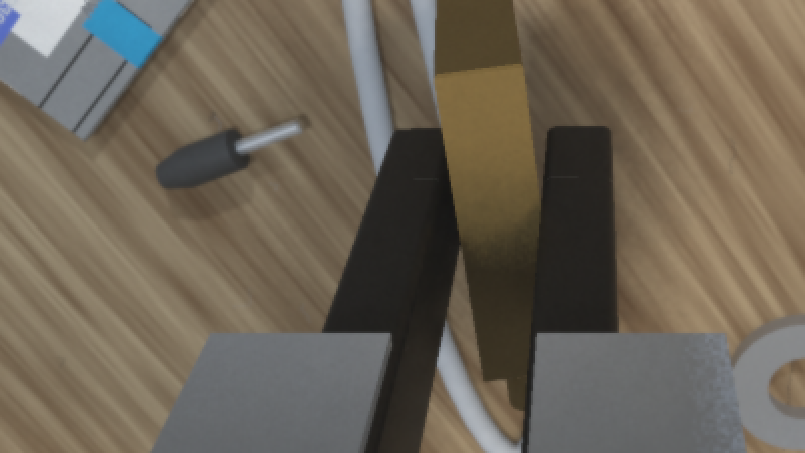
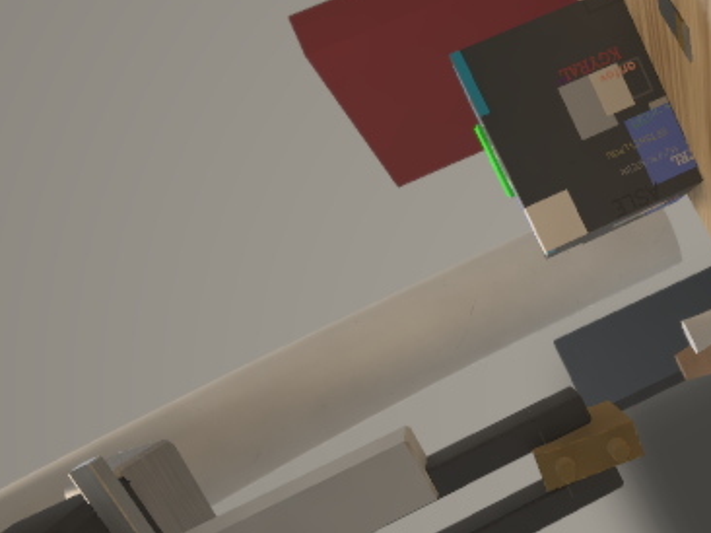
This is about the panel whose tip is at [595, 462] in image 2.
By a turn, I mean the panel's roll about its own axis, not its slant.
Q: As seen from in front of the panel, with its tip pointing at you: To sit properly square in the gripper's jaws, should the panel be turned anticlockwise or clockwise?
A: Anticlockwise
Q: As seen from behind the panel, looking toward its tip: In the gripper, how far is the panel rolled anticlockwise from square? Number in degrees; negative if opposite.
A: +7
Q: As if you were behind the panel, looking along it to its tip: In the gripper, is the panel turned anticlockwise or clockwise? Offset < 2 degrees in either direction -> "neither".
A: Anticlockwise
